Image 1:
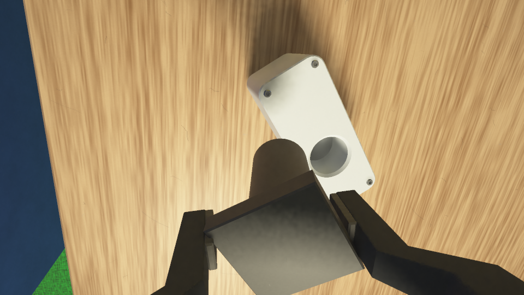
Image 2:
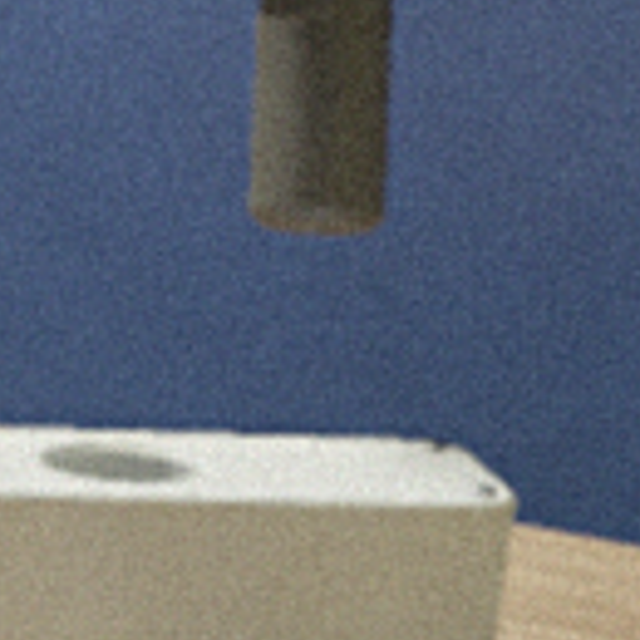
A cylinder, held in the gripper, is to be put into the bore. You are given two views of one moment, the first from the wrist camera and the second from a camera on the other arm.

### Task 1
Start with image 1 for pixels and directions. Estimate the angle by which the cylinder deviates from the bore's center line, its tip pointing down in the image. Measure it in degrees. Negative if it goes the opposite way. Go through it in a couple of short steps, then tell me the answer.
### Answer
Tip at (279, 161)
50 mm back along its center line: (285, 243)
If it were straight, that would be at (323, 228)
The difference has a component of 13.0 px down in the image
At about 2.92 px/mm, that's 13.0 / 2.92 = 4.5 mm
Its back end leans asin(4.5 / 50) = 5° that way, so its tip points up in the image
So: -5
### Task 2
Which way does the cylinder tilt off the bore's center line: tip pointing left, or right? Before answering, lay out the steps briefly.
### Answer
Tip at (279, 161)
50 mm back along its center line: (285, 243)
If it were straight, that would be at (323, 228)
The difference has a component of 35.6 px left
At about 3.38 px/mm, that's 35.6 / 3.38 = 10.5 mm
Its back end leans asin(10.5 / 50) = 12° that way, so its tip points right
So: right
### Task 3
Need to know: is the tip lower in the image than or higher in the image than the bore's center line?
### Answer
higher
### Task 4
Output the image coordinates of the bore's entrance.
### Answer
(330, 156)
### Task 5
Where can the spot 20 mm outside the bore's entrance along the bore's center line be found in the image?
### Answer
(345, 170)
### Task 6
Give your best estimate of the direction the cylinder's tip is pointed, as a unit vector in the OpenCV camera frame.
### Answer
[0.03, -0.43, 0.90]
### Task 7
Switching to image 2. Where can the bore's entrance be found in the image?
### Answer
(126, 461)
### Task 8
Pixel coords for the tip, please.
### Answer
(316, 227)
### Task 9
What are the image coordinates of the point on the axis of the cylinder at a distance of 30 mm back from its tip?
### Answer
(323, 59)
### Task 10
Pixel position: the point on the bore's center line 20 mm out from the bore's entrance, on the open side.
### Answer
(132, 337)
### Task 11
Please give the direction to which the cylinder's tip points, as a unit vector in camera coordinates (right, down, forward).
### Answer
[-0.06, 1.00, -0.02]
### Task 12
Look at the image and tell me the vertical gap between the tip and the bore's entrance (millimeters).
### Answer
35.6 mm
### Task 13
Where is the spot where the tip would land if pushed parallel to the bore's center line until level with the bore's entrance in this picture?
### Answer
(303, 427)
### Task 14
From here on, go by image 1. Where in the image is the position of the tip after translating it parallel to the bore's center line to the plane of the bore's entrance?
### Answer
(264, 137)
